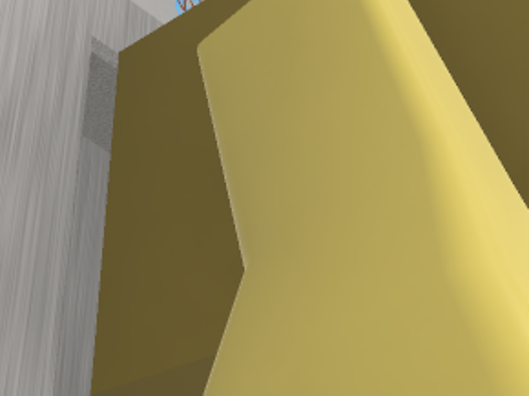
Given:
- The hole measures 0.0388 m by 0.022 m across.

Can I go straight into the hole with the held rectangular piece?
Yes. It's lined up and straight, so guide it straight in.
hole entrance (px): [166, 256]
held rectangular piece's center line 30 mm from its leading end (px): [472, 126]
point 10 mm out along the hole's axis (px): [247, 222]
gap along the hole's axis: 2.1 mm
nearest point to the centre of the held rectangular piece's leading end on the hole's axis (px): [182, 249]
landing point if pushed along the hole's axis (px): [165, 256]
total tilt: 0°
